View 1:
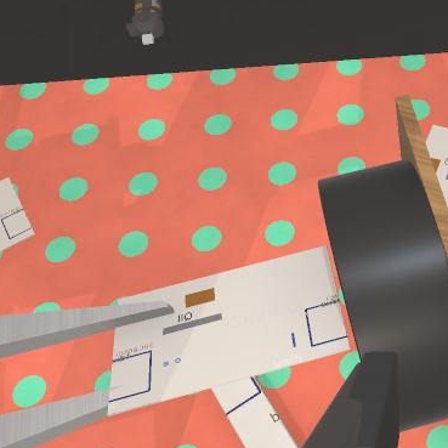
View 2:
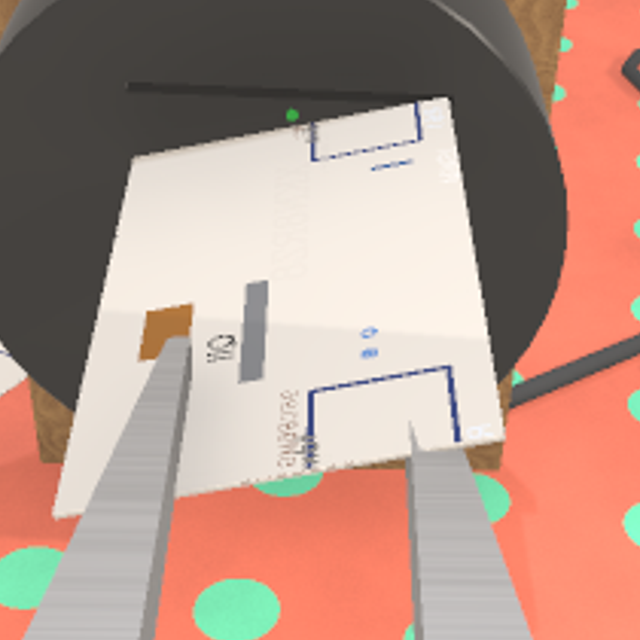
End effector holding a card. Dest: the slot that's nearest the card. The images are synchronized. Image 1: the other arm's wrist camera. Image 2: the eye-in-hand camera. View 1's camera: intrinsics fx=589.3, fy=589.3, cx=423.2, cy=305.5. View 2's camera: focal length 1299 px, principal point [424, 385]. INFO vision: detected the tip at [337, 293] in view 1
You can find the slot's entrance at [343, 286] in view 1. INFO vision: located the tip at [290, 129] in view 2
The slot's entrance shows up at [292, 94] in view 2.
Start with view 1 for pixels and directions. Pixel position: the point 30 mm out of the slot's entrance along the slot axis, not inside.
[265, 306]
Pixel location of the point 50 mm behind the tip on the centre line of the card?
[209, 328]
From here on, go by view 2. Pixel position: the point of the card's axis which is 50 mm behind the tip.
[283, 300]
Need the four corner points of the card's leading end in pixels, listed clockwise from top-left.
[141, 155], [439, 97], [440, 102], [143, 160]
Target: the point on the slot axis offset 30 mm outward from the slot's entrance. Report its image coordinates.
[286, 183]
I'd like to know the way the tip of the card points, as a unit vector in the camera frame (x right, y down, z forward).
[-0.06, -0.63, 0.78]
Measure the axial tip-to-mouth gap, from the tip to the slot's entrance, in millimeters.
3.0 mm
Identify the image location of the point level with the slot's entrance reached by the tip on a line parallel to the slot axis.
[290, 121]
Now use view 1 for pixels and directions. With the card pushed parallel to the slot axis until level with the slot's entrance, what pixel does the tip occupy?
[345, 291]
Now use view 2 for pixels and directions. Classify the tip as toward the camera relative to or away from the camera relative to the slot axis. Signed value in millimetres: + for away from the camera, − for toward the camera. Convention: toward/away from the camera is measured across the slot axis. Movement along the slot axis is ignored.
5.0
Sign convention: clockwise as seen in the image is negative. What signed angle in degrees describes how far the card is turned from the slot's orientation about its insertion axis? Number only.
14
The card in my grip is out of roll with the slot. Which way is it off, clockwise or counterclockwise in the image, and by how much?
Counterclockwise, by 14°.
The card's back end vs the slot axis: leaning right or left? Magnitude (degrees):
right, 1°
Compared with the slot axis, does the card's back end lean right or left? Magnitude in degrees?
right, 1°
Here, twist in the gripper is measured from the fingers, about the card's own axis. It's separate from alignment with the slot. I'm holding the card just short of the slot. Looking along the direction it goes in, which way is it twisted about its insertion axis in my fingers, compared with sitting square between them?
Counterclockwise
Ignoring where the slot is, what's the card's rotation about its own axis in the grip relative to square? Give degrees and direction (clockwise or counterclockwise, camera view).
14° counterclockwise
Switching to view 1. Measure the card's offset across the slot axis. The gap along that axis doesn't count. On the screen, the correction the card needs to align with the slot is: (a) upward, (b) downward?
(a) upward
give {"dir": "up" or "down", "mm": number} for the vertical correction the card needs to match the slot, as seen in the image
{"dir": "up", "mm": 2.1}
